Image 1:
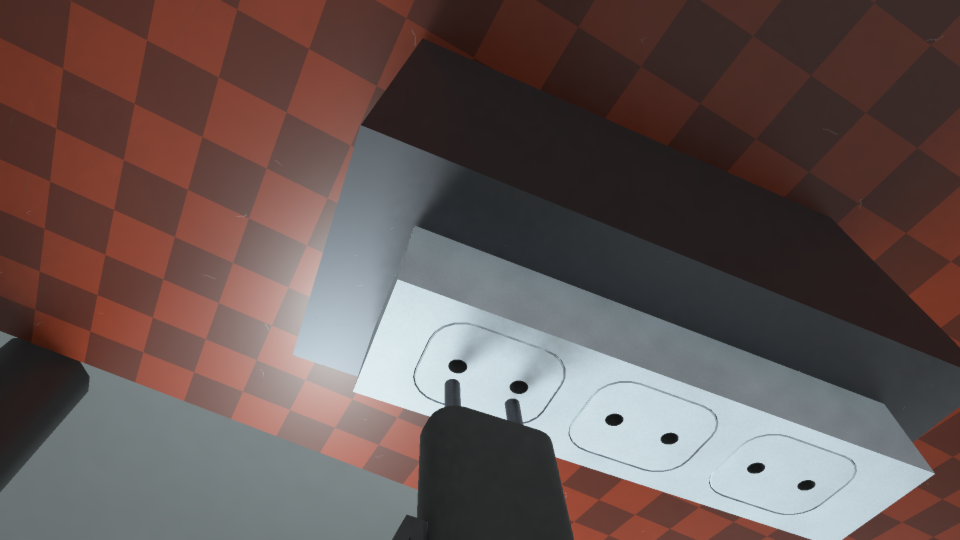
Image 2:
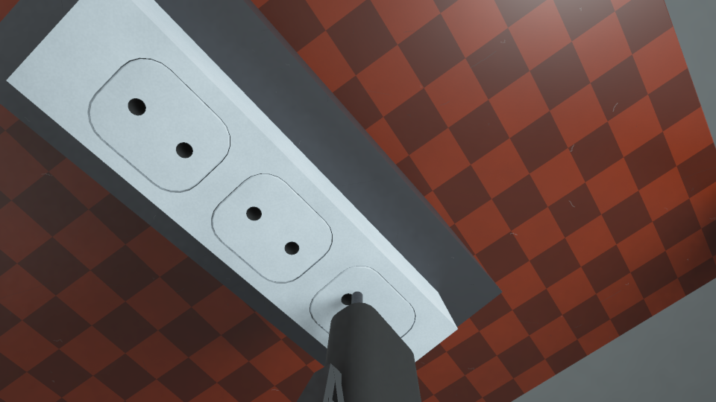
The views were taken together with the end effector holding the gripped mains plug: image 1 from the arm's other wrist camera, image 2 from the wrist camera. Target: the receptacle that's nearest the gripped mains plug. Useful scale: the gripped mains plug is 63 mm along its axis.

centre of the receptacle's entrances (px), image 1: [488, 377]
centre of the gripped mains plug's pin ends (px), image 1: [482, 393]
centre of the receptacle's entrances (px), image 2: [363, 313]
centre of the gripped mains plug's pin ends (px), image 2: [372, 312]
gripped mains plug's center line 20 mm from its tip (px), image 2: [373, 345]
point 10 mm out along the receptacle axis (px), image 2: [367, 329]
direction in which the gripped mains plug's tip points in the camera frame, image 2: [0.02, -0.33, 0.94]
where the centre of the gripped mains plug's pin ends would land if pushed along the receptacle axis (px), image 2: [371, 307]
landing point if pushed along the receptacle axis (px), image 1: [483, 385]
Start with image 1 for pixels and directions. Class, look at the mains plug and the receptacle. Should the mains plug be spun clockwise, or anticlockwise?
anticlockwise
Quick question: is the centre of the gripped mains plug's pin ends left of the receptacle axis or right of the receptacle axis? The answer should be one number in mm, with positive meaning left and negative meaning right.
1.4
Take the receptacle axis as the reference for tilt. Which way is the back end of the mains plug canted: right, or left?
It's canted right.
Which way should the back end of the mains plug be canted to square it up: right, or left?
It should be canted left.
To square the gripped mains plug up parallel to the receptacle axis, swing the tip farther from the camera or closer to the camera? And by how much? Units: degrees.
4° closer
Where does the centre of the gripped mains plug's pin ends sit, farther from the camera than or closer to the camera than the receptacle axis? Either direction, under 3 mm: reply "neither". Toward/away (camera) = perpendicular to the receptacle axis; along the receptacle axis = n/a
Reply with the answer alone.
farther
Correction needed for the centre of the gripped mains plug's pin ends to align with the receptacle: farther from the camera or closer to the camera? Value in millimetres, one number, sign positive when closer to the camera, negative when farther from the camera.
3.7
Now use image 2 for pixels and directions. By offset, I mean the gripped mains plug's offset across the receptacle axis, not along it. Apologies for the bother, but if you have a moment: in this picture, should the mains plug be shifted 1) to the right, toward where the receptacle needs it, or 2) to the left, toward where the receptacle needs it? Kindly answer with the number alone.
2
